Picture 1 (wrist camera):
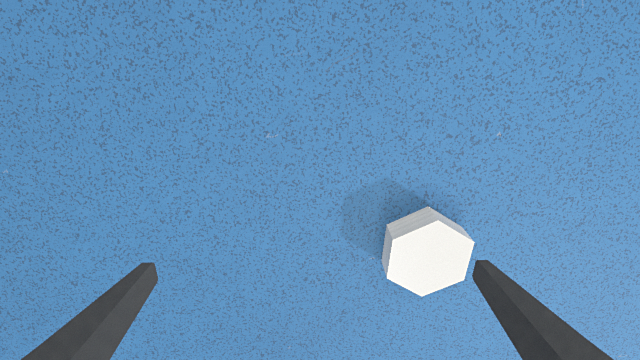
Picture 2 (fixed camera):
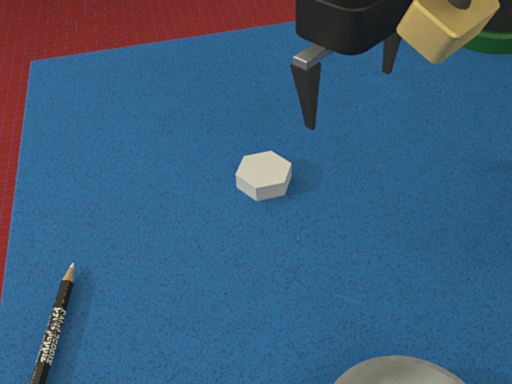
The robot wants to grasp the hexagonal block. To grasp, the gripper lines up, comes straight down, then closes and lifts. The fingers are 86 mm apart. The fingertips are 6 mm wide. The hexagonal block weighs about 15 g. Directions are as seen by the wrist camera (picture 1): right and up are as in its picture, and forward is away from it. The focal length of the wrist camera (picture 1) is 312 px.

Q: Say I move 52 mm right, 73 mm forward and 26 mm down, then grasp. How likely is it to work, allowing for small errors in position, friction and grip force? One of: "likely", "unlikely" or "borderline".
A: borderline
